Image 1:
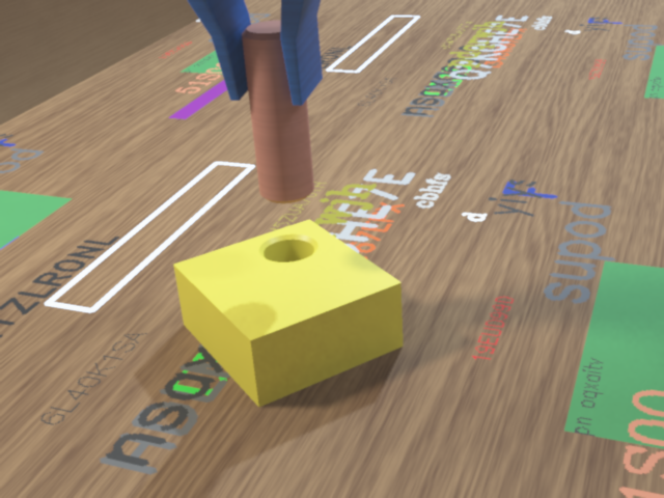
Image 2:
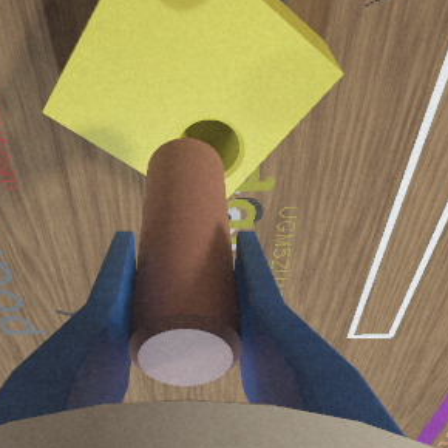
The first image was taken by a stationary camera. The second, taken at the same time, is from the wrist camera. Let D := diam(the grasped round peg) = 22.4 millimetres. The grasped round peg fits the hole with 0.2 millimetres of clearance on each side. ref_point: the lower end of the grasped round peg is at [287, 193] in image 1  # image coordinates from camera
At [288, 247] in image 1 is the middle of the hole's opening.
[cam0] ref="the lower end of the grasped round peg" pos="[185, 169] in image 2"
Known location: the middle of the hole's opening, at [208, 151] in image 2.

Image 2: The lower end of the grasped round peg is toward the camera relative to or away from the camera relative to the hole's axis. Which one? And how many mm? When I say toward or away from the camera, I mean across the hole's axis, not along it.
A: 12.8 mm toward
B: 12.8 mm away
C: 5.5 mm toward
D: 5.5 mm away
A
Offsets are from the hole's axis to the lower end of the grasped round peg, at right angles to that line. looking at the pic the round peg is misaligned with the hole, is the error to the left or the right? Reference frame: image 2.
to the left
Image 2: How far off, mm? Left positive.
7.8 mm
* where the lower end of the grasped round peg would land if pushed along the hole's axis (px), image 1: [294, 263]
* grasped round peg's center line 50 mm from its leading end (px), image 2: [185, 290]
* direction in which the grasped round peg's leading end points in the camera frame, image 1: [0.07, 0.88, 0.47]
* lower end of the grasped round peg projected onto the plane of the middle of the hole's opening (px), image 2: [185, 119]
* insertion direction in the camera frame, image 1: [0.07, 0.88, 0.47]
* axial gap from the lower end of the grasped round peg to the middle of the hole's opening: 32.8 mm
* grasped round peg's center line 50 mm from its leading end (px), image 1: [275, 75]
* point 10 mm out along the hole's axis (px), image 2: [209, 166]
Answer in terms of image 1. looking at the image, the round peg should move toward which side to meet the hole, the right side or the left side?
the left side
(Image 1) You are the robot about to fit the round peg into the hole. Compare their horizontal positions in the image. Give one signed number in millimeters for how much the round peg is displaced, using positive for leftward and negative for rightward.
-1.8 mm
